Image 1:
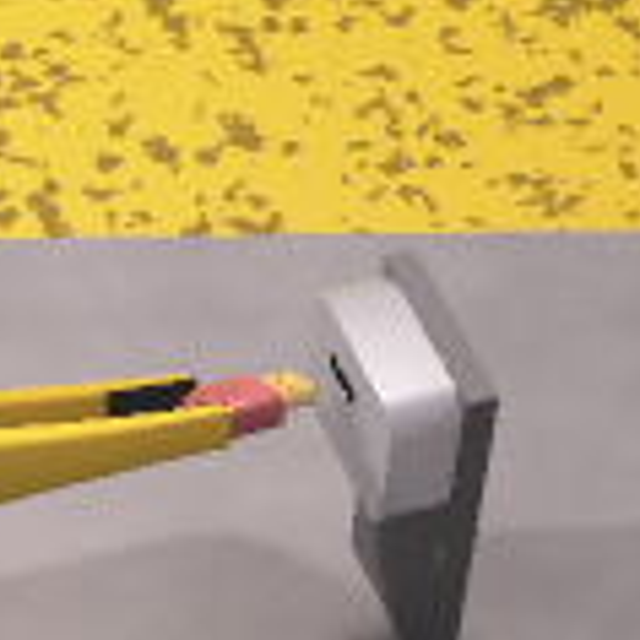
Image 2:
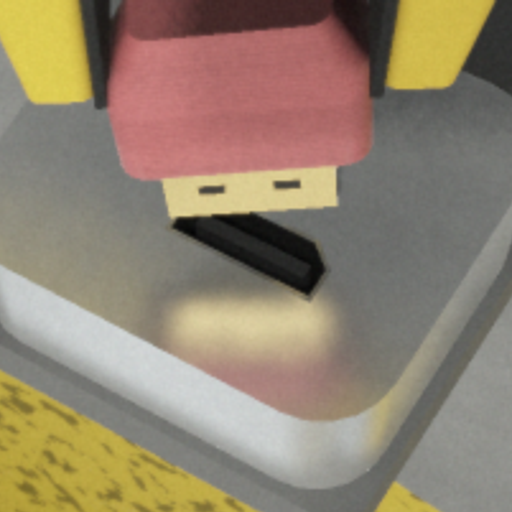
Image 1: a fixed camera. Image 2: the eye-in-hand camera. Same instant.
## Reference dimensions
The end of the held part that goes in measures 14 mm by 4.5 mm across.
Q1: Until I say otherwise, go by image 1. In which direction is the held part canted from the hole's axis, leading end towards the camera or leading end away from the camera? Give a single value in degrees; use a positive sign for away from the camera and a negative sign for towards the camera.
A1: 4

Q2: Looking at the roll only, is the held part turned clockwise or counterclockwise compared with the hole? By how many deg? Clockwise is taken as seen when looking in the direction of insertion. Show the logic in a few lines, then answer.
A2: Across its leading end, its midline runs from (303, 378) to (305, 397)
Matched to the hole, that would run from (305, 381) to (303, 395)
So it's rolled about 31° counterclockwise
Answer: 31 degrees counterclockwise

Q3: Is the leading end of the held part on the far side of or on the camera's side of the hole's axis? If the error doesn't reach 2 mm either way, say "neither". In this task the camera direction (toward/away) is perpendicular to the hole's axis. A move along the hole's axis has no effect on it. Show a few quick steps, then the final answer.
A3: Image 1: leading end at (304, 388), hole at (342, 378)
Image 2: leading end at (252, 189), hole at (252, 240)
Let g be the gap along the axis, d the offset away from image 1's camera, and s the offset downward in image 1
s ≈ 0.0 mm
In image 1 it looks 8.5 mm out along the axis: 0.95 g + 0.3 d = 8.5
In image 2 it looks 0.0 mm across the axis (right is positive): 0.95 d - 0.32 s = 0.0
Solving: g = 8.9 mm, d = 0.0 mm
Answer: neither
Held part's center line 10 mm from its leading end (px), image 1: (262, 399)
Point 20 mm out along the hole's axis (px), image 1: (256, 400)
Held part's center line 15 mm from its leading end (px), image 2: (240, 90)
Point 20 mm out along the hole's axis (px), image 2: (253, 118)
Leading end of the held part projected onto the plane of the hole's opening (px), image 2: (252, 240)
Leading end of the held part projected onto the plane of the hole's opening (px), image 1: (342, 378)
